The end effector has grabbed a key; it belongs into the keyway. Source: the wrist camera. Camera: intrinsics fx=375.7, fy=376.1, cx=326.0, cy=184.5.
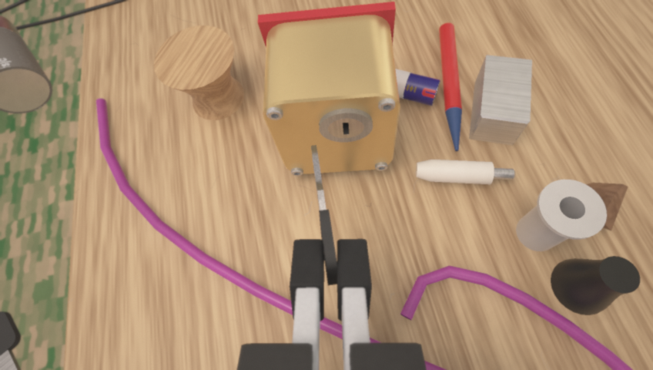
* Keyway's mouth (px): (345, 128)
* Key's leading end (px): (313, 147)
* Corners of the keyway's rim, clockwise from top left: (342, 122), (348, 122), (349, 134), (343, 134)
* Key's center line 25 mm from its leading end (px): (321, 200)
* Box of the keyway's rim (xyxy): [342, 122, 349, 134]
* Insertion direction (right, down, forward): [-0.03, -0.91, 0.40]
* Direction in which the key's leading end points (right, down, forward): [-0.13, -0.81, 0.57]
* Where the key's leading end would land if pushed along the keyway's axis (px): (313, 128)
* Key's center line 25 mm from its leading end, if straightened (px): (314, 207)
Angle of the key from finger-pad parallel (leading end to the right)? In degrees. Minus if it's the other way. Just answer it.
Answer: -7
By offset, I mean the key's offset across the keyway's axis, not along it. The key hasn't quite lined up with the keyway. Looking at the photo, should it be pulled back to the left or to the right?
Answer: It should be pulled back to the right.
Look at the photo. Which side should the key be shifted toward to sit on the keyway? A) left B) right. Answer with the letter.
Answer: B
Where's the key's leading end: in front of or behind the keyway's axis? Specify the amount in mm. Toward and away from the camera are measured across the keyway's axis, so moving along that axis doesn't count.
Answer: In front, 1 mm
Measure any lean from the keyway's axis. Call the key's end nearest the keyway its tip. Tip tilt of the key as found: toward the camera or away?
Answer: As found, the tip is tilted 11° away from the camera.
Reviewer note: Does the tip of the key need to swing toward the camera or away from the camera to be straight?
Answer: The tip needs to swing 11° toward the camera.
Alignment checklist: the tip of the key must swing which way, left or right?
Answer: right
